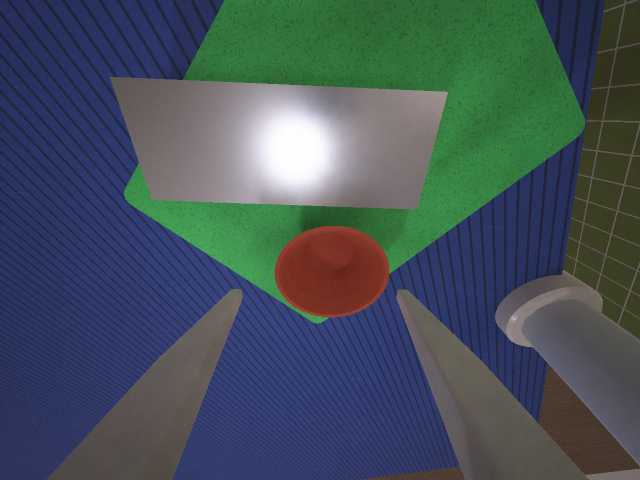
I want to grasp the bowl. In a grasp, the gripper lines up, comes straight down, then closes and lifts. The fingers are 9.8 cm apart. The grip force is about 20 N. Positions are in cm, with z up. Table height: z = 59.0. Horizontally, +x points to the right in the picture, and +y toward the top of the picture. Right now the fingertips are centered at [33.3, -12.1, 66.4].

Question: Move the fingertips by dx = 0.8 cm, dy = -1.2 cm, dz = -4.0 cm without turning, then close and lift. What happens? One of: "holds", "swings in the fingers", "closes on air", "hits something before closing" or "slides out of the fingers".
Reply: holds

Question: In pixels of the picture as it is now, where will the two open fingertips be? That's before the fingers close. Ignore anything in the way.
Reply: [269, 270] and [390, 270]

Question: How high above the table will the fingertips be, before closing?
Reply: 3.4 cm
